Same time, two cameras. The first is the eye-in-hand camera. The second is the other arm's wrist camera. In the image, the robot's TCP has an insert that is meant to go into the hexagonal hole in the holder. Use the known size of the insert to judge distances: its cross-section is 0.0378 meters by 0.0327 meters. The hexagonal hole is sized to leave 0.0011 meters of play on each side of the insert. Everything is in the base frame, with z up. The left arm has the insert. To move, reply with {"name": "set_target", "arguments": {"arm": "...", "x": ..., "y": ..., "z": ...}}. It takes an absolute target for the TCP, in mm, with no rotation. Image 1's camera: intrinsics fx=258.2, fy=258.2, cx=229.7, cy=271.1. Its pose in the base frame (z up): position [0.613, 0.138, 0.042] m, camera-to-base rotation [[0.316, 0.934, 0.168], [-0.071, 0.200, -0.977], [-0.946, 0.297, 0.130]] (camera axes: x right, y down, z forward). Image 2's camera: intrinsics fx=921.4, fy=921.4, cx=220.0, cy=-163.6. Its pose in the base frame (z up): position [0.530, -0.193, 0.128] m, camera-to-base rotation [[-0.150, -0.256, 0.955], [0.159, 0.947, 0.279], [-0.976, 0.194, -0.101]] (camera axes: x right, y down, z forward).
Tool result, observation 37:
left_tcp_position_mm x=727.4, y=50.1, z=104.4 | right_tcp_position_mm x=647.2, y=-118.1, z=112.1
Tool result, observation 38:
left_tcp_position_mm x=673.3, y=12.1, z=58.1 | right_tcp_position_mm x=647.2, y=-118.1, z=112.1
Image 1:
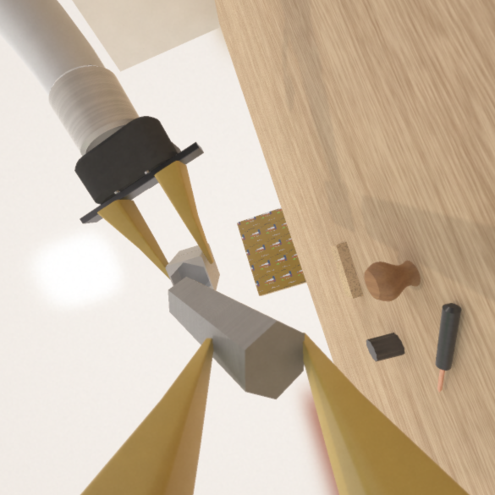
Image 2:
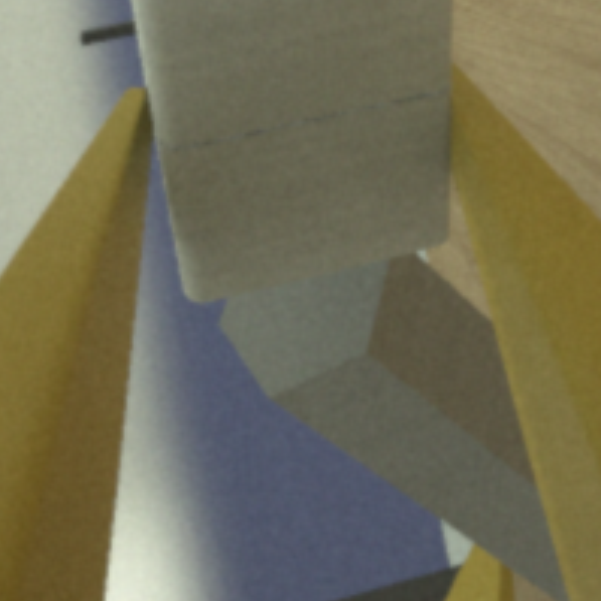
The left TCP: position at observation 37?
x=727.4, y=50.1, z=104.4
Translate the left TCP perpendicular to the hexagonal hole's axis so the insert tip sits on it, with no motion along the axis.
{"name": "set_target", "arguments": {"arm": "left", "x": 670.1, "y": 12.5, "z": 60.3}}
